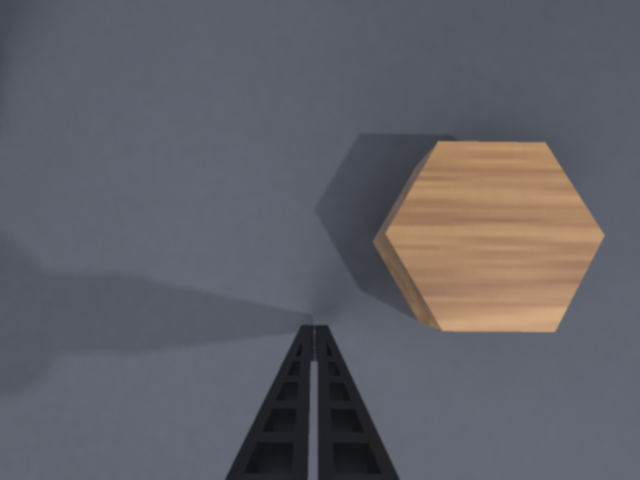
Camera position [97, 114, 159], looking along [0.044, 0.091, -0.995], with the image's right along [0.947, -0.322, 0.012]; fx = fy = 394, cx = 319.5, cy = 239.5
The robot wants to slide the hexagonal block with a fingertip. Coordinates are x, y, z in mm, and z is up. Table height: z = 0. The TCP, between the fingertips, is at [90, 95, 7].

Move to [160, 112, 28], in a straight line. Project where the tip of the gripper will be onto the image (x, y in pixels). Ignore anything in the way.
[494, 223]

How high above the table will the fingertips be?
28 mm

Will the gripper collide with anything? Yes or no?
Yes
